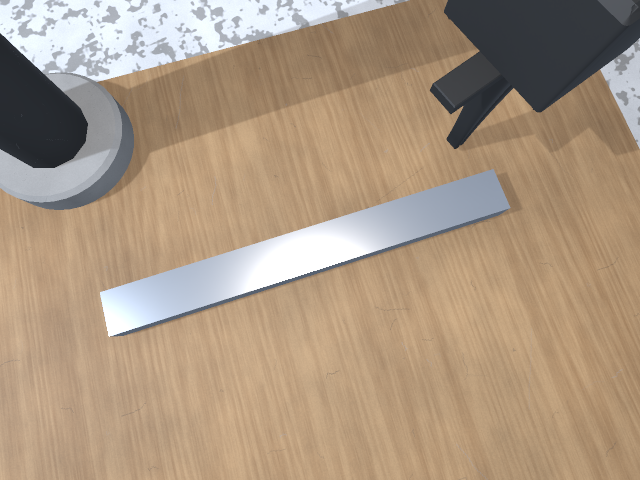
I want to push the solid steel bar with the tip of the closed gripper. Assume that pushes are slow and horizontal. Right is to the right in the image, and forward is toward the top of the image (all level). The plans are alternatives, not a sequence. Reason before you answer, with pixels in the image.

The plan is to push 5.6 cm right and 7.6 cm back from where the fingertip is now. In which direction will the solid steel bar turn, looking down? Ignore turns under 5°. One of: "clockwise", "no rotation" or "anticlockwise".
Center of mass: (309, 251)
Path: (454, 141) to (552, 255)
Looking along the push, its line passes 12.1 cm left of the center of mass.
Pushing on the left turns it clockwise.
Answer: clockwise

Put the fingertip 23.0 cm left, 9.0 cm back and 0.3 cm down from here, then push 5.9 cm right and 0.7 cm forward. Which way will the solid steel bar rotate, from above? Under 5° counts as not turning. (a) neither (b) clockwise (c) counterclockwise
Center of mass: (309, 251)
Path: (93, 278) to (187, 266)
The line of the push goes through the center of mass.
That leaves almost no lever to turn it.
Answer: a

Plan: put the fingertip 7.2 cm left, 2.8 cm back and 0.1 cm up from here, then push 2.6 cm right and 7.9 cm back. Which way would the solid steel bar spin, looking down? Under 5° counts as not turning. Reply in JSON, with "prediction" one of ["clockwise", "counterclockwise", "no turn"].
Center of mass: (309, 251)
Path: (345, 182) to (389, 306)
Looking along the push, its line passes 3.6 cm left of the center of mass.
Pushing on the left turns it clockwise.
Answer: {"prediction": "clockwise"}

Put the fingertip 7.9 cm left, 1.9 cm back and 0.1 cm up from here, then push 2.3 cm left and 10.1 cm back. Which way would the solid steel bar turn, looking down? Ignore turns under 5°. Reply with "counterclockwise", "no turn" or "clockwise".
Center of mass: (309, 251)
Path: (335, 169) to (298, 327)
Looking along the push, its line passes 0.4 cm left of the center of mass.
The fingertip meets that side 31° from head-on, so it slides along it, and the force ends up left of the center of mass.
That turns it clockwise.
Answer: clockwise

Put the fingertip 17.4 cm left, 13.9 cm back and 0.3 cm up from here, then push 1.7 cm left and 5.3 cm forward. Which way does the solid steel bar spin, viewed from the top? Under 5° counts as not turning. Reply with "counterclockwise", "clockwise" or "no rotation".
Center of mass: (309, 251)
Path: (174, 361) to (153, 272)
Looking along the push, its line passes 9.5 cm left of the center of mass.
Pushing on the left turns it clockwise.
Answer: clockwise
